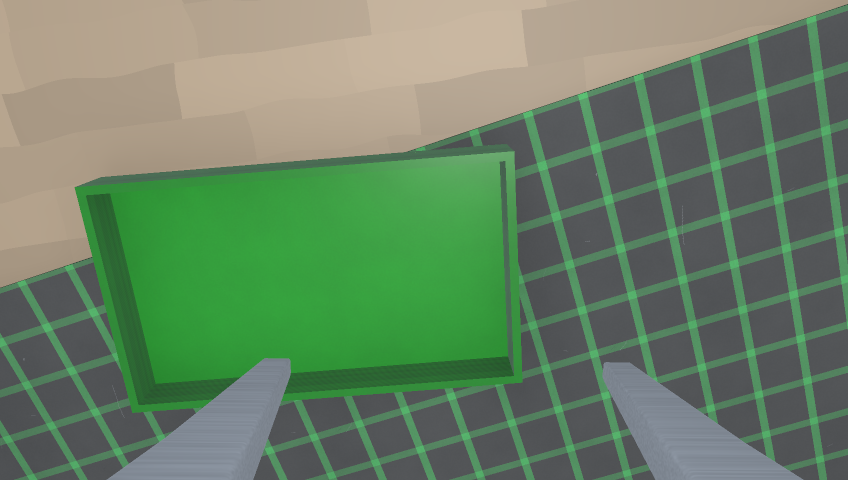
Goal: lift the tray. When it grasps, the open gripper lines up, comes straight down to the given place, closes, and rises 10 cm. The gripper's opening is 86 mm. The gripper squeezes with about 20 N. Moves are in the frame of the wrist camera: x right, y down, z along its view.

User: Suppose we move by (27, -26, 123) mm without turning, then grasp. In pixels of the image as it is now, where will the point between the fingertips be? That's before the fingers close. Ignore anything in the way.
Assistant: (493, 259)

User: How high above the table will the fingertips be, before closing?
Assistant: 11 mm

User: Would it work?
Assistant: Yes
